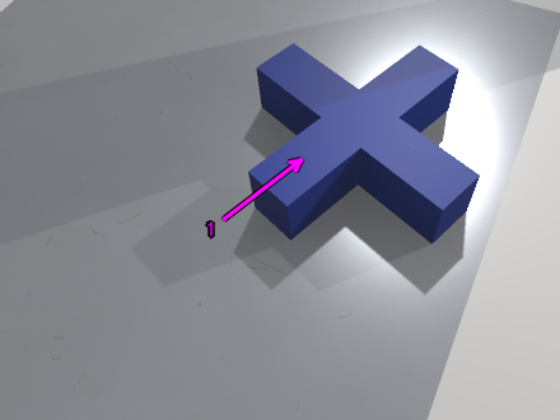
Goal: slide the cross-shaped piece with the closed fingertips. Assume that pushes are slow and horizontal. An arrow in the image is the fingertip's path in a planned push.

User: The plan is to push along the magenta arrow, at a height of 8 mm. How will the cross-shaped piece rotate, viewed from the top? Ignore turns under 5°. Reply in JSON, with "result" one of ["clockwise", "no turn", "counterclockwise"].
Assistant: {"result": "clockwise"}
